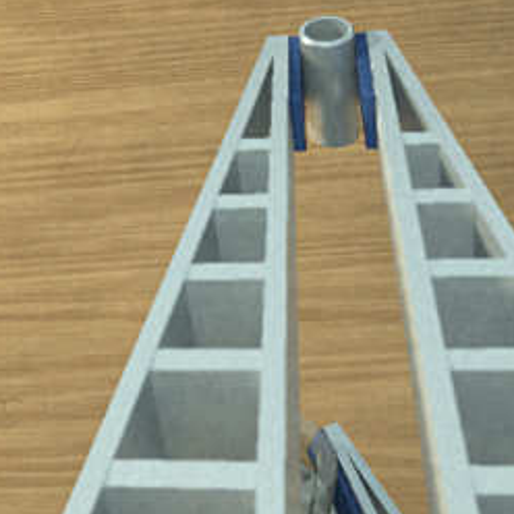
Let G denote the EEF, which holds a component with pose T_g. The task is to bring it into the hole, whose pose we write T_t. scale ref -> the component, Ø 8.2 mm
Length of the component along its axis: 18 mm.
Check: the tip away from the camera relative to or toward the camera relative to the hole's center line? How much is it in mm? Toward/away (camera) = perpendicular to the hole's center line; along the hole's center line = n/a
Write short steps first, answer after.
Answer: Tip at (334, 130), hole at (293, 455)
Gap along the axis ≈ 71.7 mm
Pushed straight in, it lands at (293, 441)
Its miss has a component of 13.6 px away from the camera
Scale that way ≈ 5.13 px/mm
Offset = 13.6 / 5.13 = 2.7 mm
So: 2.7 mm away

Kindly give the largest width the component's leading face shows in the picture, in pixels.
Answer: 53

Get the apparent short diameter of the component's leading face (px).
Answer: 33

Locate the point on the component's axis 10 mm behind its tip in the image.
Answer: (330, 76)

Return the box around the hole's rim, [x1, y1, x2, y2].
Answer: [265, 429, 320, 483]

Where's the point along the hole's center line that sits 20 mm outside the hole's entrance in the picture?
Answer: (303, 379)

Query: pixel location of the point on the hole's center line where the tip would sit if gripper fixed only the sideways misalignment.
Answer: (334, 141)
